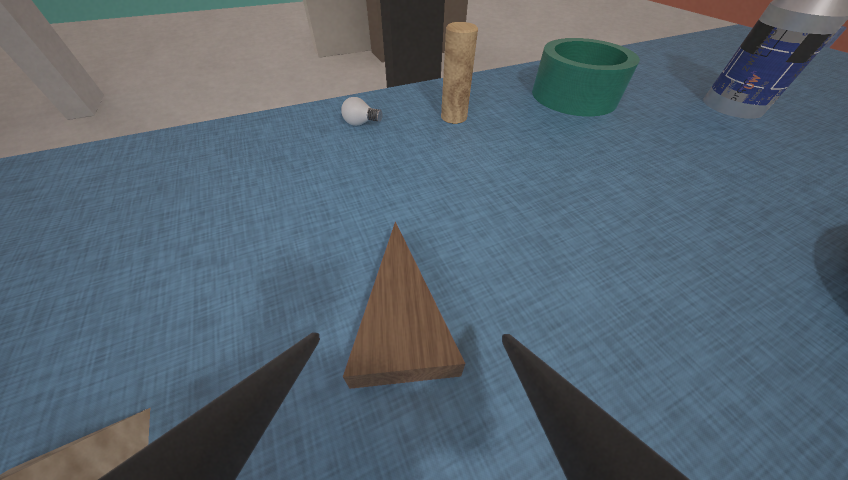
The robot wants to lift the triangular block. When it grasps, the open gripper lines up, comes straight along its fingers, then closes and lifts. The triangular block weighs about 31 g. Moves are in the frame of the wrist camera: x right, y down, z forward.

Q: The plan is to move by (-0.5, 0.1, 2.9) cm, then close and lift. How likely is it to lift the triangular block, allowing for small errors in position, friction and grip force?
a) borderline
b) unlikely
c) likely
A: a
